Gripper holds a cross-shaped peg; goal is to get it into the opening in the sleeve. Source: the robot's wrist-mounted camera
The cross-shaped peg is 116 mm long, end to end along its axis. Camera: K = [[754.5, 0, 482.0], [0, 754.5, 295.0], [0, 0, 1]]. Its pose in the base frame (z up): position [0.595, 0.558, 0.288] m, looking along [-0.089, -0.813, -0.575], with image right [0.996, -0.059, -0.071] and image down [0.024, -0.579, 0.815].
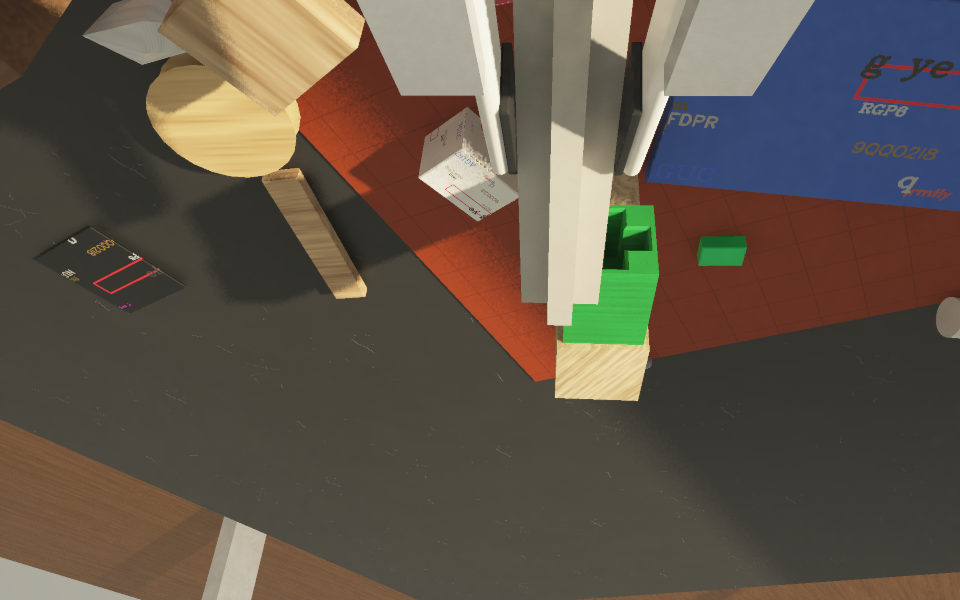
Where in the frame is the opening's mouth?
[611, 237]
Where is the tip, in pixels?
[559, 294]
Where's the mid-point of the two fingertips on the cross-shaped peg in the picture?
[565, 145]
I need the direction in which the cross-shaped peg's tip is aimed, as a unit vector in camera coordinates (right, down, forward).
[0.06, 0.58, 0.81]
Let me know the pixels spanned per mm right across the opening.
2.9
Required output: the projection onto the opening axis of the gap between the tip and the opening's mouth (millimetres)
7.3 mm
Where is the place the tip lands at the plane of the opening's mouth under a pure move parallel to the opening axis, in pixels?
[559, 307]
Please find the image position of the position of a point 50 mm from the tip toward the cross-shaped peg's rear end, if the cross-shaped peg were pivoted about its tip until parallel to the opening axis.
[564, 184]
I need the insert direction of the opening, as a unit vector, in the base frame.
[0.00, -1.00, 0.00]
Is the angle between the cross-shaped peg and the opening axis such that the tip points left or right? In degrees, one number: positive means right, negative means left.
0
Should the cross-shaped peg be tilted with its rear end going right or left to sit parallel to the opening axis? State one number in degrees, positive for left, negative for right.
0
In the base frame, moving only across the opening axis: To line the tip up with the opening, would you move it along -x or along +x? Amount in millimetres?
+x, 17.5 mm
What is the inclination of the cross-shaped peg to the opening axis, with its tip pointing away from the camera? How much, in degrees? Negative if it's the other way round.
0
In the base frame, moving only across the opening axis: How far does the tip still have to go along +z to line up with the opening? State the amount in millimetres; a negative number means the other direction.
-29.8
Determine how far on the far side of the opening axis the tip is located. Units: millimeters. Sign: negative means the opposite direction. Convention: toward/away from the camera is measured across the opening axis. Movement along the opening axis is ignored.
-31.0
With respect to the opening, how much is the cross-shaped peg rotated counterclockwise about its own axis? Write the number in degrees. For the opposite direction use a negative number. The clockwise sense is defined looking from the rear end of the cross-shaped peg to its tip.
0
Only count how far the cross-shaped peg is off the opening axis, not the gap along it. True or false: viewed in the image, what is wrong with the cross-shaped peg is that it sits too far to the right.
False
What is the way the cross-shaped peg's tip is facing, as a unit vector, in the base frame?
[0.00, -1.00, 0.00]
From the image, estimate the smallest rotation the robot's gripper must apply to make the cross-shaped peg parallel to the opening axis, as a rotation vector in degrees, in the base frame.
[0, 0, 0]
